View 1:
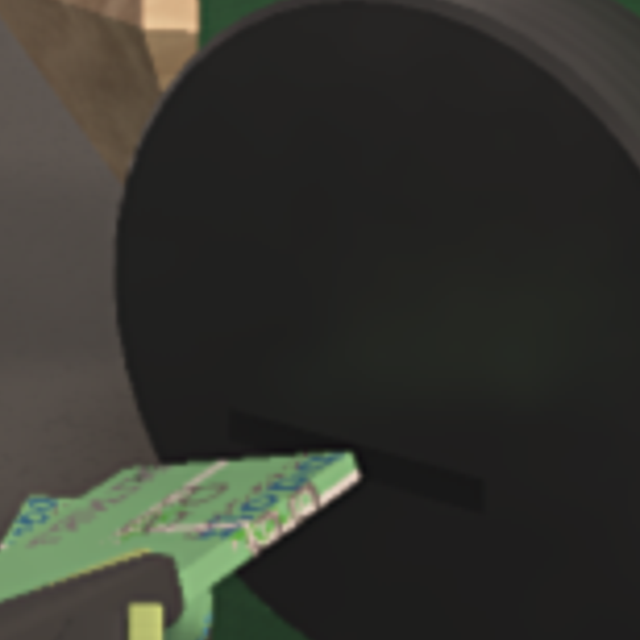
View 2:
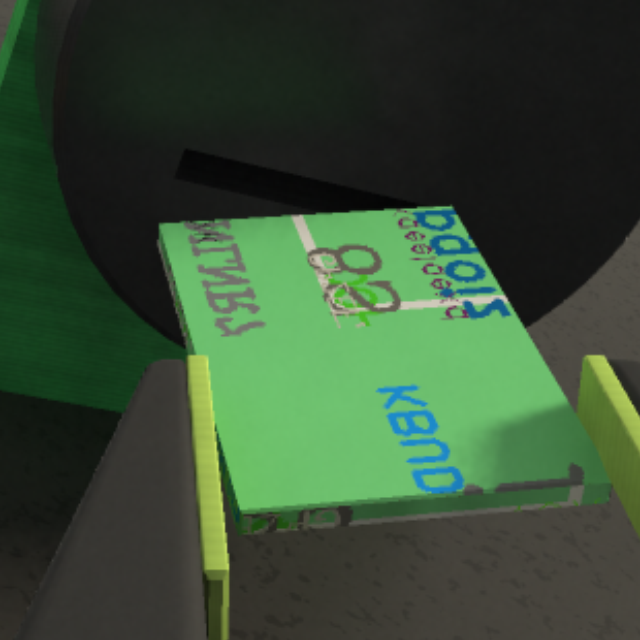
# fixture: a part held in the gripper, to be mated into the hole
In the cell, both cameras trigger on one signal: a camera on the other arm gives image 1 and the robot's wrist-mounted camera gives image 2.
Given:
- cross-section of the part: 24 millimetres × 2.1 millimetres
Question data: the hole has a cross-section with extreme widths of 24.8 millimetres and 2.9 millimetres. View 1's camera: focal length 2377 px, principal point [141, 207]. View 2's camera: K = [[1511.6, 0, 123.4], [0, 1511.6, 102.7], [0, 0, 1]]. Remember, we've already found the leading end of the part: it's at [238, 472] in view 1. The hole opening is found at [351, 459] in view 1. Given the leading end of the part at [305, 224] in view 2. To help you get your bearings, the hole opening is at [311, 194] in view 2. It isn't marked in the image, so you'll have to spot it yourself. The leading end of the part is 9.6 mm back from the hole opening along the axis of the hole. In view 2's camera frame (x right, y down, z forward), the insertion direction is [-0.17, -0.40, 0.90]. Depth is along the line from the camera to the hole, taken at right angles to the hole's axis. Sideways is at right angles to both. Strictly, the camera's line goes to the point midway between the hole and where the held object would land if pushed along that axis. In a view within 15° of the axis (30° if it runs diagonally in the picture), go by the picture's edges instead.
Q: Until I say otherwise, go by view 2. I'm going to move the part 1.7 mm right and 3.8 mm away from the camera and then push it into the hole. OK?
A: No. Swing the part's rear end 3.9 degrees right and 3.4 degrees towards the camera, pivoting on its leading end. Twist it 18.3 degrees clockwise, as seen from its rear end. Then make that move, and slide it straight in.
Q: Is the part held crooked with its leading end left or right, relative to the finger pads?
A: left
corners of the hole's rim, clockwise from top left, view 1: [228, 408], [484, 479], [484, 514], [229, 440]
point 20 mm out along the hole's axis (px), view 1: [196, 547]
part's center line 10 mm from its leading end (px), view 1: [158, 527]
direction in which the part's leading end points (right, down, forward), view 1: [0.63, -0.33, 0.70]
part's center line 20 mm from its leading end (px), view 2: [375, 384]
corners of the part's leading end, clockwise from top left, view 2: [158, 222], [450, 204], [447, 226], [157, 244]
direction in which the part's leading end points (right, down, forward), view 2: [-0.14, -0.48, 0.87]
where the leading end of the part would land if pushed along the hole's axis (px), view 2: [275, 171]
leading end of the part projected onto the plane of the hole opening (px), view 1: [311, 433]
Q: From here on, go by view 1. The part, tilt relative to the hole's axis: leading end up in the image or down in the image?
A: up
